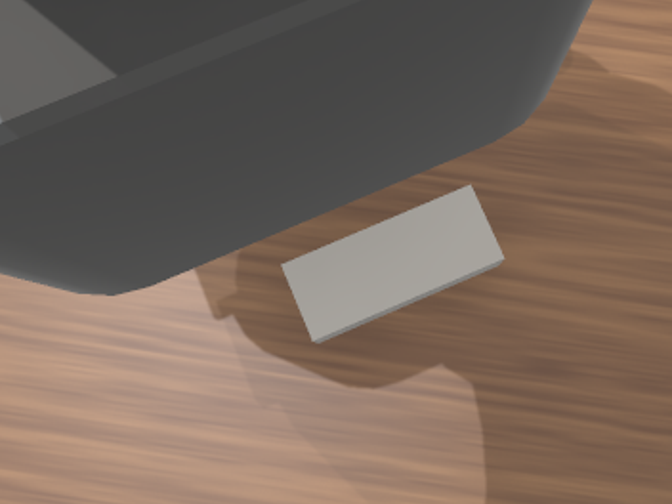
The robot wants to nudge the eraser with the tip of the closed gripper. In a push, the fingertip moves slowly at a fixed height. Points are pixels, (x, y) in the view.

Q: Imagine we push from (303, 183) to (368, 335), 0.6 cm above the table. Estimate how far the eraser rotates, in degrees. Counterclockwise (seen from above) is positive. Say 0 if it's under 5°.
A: 56
